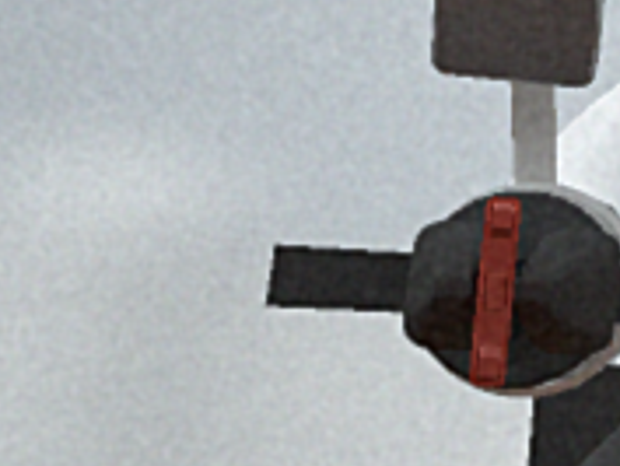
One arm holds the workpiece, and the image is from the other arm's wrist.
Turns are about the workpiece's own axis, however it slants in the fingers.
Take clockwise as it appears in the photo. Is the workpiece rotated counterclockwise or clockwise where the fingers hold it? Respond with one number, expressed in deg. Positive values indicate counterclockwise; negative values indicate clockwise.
2
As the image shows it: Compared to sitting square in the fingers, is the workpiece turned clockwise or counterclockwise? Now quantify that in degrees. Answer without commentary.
2 deg counterclockwise
